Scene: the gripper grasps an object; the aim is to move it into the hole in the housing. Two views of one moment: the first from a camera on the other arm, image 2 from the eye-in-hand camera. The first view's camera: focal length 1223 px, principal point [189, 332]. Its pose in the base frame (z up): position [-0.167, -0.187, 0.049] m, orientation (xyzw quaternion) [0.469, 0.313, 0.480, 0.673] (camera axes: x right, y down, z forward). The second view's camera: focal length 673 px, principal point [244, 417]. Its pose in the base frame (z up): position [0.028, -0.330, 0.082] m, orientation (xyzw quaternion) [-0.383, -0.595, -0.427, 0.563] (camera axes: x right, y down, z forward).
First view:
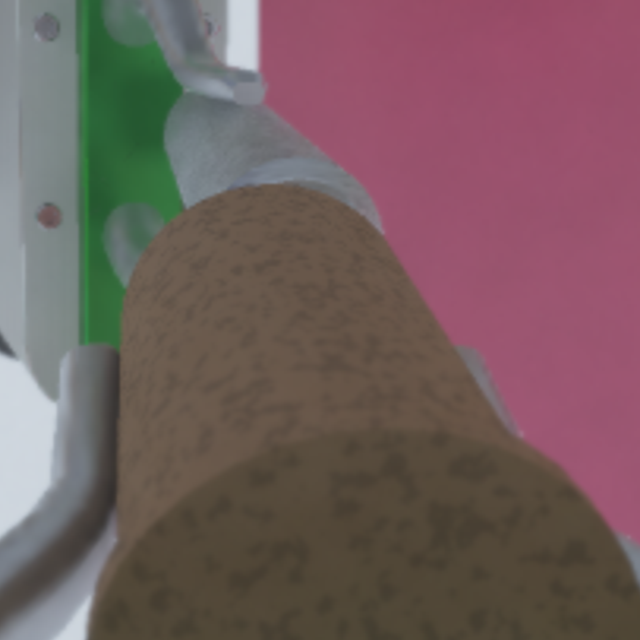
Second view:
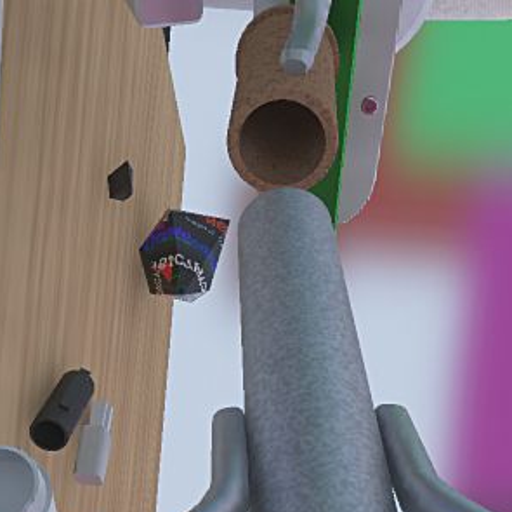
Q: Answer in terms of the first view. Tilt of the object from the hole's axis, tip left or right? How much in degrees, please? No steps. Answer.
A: 3 deg right

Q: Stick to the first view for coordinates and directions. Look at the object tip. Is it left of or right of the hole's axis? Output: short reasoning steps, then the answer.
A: Tip at [297, 251], hole at [265, 323]
Gap along the axis ≈ 23.3 mm
Pushed straight in, it lands at [332, 338]
Its miss has a component of 58.3 px right
Scale that way ≈ 12.09 px/mm
Offset = 58.3 / 12.09 = 4.8 mm
Answer: right

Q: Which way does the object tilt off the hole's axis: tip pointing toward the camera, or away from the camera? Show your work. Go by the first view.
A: Tip at [297, 251]
50 mm back along its center line: [243, 173]
If it were straight, that would be at [251, 140]
The difference has a component of 28.2 px away from the camera
At about 7.01 px/mm, that's 28.2 / 7.01 = 4.0 mm
Its tail end leans asin(4.0 / 50) = 5° that way, so its tip points toward the camera
Answer: toward

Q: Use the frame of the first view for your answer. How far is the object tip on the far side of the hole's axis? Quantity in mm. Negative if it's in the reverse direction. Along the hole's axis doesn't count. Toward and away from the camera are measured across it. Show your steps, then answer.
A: The first view: tip at [297, 251], hole at [265, 323]
The second view: tip at [283, 226], hole at [282, 144]
Let g be the gap along the axis, d the offset away from the first view's camera, and s the offset to the right in the first view
s ≈ 4.8 mm
In the first view it looks 6.1 mm out along the axis: 0.38 g - 0.92 d + 0.06 s = 6.1
In the second view it looks 14.9 mm out along the axis: 0.42 g + 0.31 d + 0.85 s = 14.9
Solving: g = 23.3 mm, d = 3.3 mm
Answer: 3.3
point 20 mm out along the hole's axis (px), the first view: [244, 249]
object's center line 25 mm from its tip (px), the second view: [294, 303]
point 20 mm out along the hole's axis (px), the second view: [279, 191]
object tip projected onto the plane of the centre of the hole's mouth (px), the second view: [286, 169]

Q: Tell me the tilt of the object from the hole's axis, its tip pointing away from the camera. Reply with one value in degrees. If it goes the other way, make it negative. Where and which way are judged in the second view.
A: 1
